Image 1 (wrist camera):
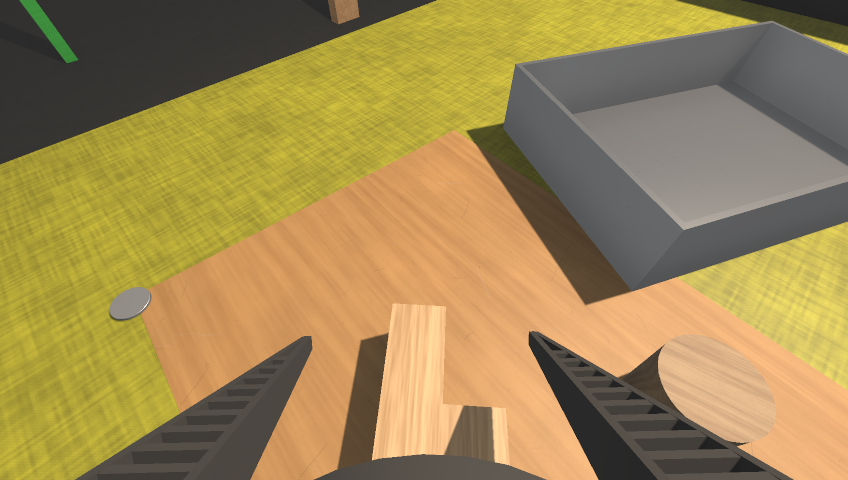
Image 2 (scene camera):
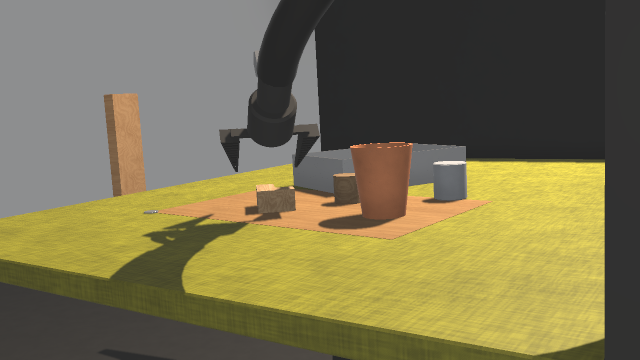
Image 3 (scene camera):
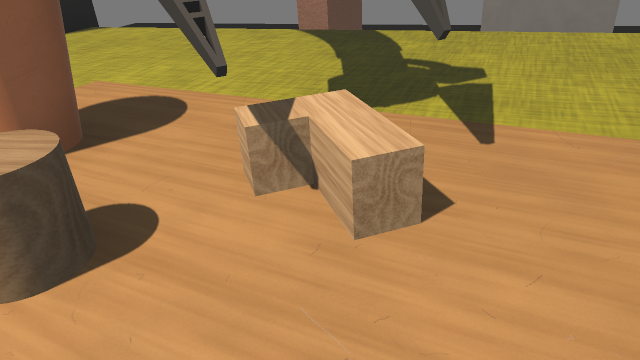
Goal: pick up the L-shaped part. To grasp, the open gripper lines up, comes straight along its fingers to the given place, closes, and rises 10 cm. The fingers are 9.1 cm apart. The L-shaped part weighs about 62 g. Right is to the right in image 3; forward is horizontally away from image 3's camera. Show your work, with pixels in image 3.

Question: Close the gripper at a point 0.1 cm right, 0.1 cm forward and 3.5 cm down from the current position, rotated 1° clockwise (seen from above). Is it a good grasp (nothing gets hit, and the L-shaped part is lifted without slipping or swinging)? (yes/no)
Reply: Open fingertips: (242, 158) and (438, 115)
Their height above the table: 2.9 cm
Way in: clear.
The fingers overlap it by 1.2 cm from their tips.
Width at the pads: 2.9 cm
Once gripped, the pads press on it about 5° from head-on.
Weight: about 62 g
Center of mass: (328, 151)
The pads can hold that.
Answer: yes
